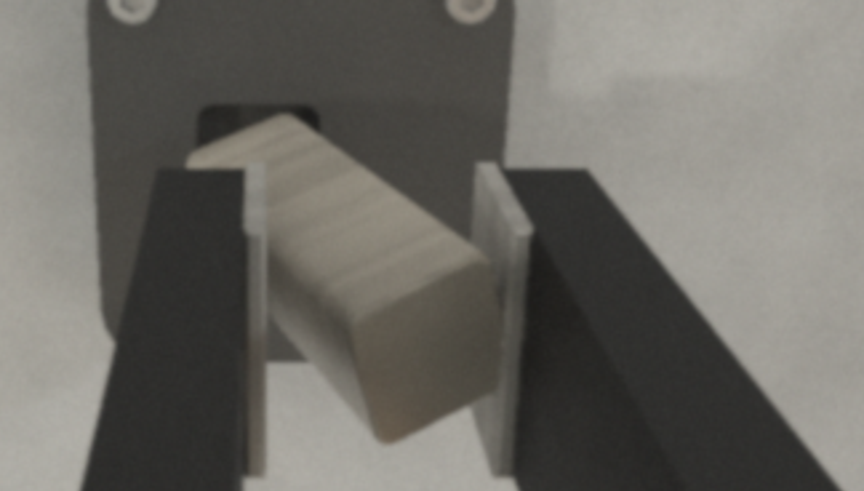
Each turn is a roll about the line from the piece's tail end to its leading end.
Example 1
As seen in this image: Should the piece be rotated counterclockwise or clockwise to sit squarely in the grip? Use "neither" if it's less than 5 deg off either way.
clockwise
